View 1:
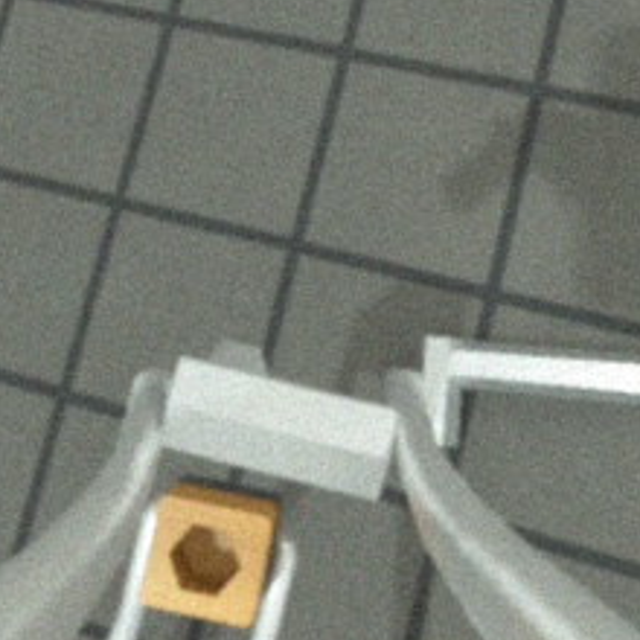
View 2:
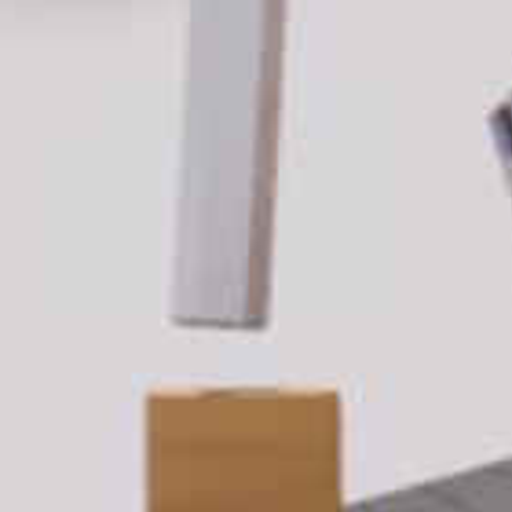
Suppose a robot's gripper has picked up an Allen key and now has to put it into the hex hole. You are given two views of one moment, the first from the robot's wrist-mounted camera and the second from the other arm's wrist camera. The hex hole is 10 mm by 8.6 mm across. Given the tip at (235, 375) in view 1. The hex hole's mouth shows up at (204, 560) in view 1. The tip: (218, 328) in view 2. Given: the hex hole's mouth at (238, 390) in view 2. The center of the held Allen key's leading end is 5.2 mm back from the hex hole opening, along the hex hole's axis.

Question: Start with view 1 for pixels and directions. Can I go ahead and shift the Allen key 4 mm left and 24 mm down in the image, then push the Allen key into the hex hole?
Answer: Not yet. Tilt the Allen key's back end 4° left, pivoting on its tip. Twist it 3° counterclockwise, as seen from its back end. Then make that move, and guide it straight in.
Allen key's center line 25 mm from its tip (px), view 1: (228, 391)
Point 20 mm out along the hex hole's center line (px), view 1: (183, 593)
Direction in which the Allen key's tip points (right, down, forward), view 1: [-0.03, 0.16, 0.99]
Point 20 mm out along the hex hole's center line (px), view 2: (234, 150)
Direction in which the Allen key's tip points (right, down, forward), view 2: [-0.06, 0.99, -0.09]
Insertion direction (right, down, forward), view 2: [0.01, 1.00, -0.09]
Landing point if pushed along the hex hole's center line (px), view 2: (219, 381)
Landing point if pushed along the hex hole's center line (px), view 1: (239, 372)
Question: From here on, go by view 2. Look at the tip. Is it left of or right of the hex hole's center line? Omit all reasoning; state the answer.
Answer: Left
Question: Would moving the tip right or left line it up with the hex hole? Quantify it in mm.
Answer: 2 mm right
